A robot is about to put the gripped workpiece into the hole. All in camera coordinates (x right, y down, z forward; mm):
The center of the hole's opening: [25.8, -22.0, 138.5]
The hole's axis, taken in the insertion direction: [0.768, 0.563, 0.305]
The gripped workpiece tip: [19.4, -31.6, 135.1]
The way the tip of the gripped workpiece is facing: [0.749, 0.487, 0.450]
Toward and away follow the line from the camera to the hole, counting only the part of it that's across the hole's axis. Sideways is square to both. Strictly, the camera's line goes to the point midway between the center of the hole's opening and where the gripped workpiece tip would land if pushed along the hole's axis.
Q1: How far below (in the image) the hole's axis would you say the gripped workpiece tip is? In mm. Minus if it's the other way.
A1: -4

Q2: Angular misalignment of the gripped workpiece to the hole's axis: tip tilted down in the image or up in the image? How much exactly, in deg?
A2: 0 degrees

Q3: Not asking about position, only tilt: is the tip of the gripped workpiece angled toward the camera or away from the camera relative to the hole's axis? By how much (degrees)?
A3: Away, 9 degrees
